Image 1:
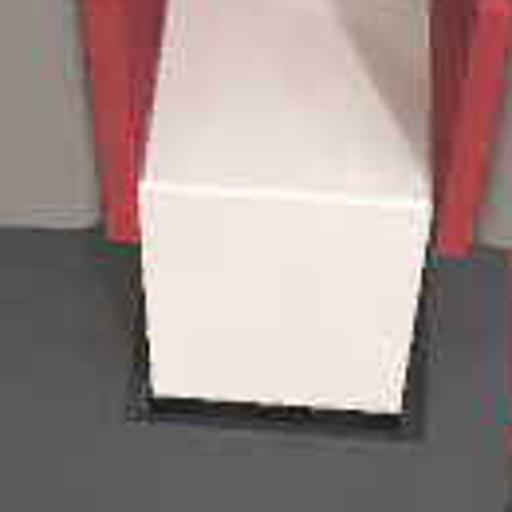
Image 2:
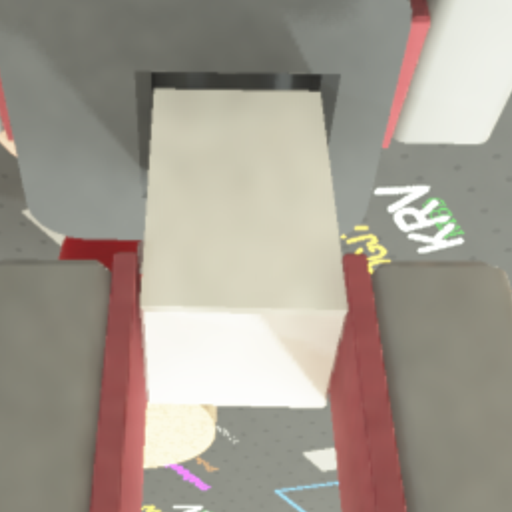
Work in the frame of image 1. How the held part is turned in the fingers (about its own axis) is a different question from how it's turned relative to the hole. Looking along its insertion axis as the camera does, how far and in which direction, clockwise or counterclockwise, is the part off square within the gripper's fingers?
It's 2° clockwise off square in the fingers.

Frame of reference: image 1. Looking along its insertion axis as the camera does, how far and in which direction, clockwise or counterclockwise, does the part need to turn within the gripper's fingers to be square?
It needs to turn 2° counterclockwise in the fingers.
